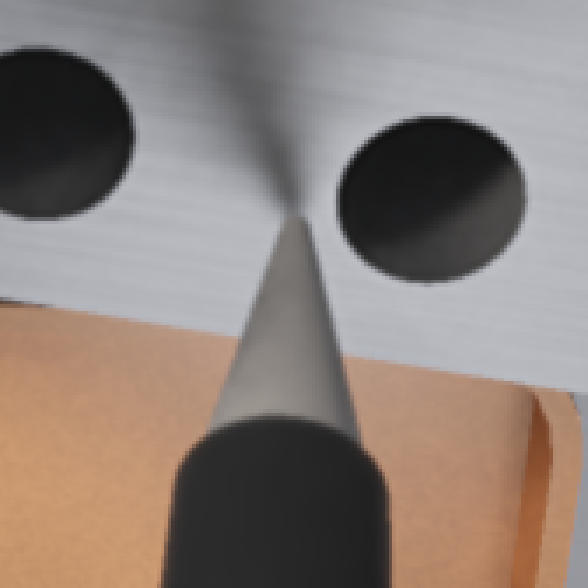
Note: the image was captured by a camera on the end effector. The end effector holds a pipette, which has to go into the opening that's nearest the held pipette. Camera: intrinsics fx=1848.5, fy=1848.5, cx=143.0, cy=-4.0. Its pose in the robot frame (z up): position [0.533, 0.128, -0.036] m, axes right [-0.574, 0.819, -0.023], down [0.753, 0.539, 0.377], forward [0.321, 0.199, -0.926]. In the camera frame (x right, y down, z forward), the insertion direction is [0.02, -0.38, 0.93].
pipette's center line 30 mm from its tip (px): [278, 553]

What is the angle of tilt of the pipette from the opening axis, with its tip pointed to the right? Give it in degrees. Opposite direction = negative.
5

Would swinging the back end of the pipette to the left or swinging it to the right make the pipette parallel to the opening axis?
right
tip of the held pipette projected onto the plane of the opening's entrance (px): [294, 214]

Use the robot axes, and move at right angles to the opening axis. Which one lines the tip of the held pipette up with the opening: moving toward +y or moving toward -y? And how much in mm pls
+y, 7 mm
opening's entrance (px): [431, 201]
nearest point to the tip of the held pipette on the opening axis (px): [434, 214]

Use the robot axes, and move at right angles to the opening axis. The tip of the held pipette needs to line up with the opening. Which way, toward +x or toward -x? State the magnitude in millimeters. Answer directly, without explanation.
-x, 6 mm

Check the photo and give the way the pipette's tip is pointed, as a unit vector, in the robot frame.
[-0.10, 0.03, -0.99]
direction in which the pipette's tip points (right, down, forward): [0.10, -0.44, 0.89]
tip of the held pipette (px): [295, 227]
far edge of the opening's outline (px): [444, 283]

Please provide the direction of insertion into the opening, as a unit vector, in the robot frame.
[0.00, 0.00, -1.00]

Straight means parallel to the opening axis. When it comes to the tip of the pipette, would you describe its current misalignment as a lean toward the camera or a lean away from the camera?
Toward

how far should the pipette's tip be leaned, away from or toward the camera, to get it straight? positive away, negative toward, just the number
+3°
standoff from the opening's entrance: 2 mm
